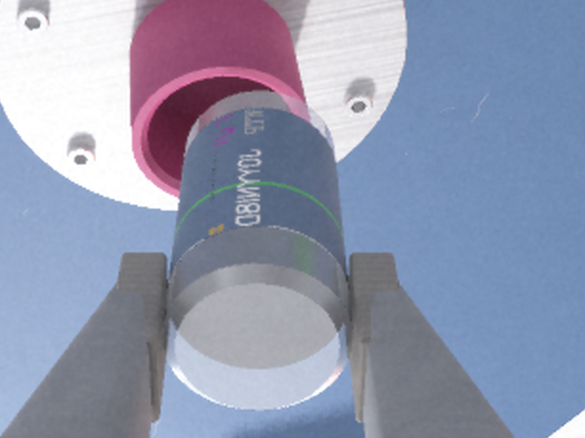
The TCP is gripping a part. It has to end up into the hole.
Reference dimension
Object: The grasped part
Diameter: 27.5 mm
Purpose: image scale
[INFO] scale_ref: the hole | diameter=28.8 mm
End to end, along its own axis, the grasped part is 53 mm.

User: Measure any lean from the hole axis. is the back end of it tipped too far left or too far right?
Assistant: left

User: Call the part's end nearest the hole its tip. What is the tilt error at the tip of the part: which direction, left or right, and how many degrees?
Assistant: Right, 5.7°

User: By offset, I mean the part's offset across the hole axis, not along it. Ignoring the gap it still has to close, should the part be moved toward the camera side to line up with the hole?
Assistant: No

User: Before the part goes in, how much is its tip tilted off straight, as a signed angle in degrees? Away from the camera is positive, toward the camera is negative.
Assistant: +10.1°

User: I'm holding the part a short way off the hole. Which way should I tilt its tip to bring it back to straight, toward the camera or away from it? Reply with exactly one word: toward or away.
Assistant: toward

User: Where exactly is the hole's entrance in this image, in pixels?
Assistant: (222, 139)

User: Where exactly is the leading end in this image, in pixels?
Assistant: (260, 150)

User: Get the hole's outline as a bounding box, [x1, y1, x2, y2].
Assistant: [147, 80, 295, 192]

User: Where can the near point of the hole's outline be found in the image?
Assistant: (212, 81)

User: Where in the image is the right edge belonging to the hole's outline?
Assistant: (295, 128)

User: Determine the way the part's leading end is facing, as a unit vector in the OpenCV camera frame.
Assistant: [0.00, -0.47, 0.88]

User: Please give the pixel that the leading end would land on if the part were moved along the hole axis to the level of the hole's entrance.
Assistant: (255, 119)

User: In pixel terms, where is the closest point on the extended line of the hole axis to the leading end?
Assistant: (226, 170)
